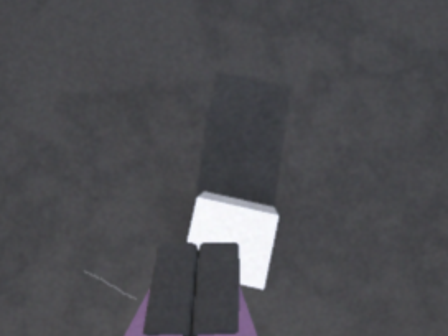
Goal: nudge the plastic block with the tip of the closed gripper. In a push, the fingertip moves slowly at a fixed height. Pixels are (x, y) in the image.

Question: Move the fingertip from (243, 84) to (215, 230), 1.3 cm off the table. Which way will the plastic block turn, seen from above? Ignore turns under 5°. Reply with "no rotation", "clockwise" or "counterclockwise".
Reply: counterclockwise
